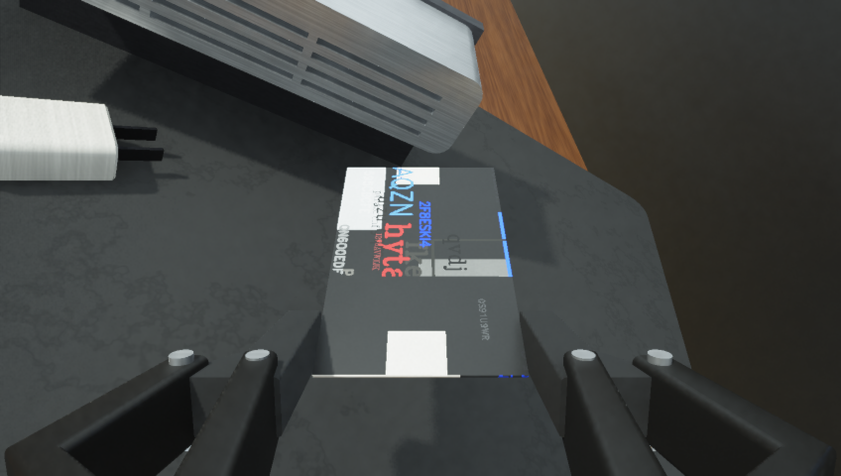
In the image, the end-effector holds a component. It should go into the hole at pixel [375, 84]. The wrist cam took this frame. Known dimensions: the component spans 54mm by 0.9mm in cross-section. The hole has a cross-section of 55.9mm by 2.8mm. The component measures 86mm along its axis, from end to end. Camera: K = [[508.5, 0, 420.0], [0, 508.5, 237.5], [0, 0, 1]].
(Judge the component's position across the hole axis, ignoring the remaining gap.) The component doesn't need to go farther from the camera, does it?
No, it doesn't.
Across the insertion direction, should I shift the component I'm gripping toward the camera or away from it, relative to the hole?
I should shift it toward the camera.
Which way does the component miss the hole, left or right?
right
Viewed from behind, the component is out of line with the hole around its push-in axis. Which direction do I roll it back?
Clockwise
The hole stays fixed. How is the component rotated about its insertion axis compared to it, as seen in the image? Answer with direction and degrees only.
counterclockwise 28 degrees
